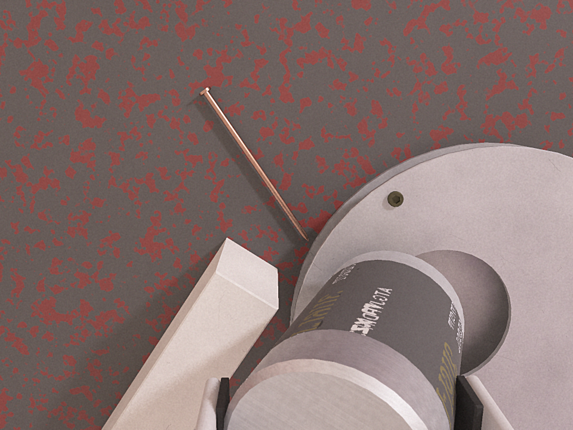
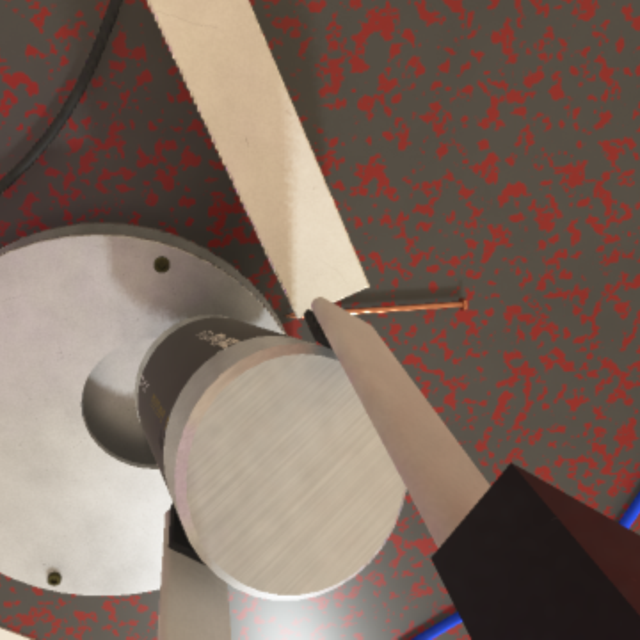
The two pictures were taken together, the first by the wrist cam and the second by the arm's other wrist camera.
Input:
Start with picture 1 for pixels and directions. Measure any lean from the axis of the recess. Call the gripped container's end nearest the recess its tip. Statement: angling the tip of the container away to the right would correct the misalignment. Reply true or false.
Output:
false
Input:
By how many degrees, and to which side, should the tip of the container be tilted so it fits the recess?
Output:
22° to the left
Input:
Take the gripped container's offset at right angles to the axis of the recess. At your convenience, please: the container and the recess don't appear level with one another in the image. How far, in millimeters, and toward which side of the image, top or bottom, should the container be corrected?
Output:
Toward the bottom, 8.0 mm
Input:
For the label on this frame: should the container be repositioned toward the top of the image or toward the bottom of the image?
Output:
Bottom
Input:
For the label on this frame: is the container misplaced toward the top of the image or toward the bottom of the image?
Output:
Top
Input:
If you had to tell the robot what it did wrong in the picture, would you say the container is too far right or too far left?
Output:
I'd say it's too far left.
